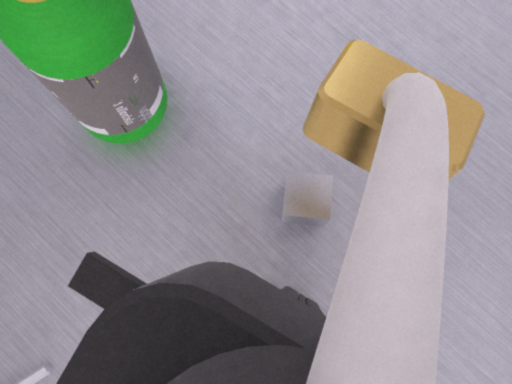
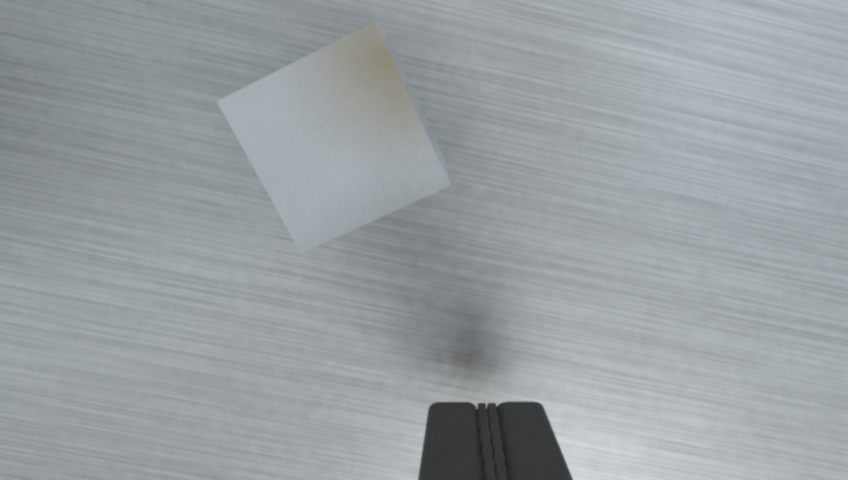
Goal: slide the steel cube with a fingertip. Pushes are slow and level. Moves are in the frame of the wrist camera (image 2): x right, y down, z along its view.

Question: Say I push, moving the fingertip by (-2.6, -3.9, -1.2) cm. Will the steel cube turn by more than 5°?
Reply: Yes.

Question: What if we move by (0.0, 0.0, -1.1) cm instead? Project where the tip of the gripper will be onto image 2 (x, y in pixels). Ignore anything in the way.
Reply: (492, 466)
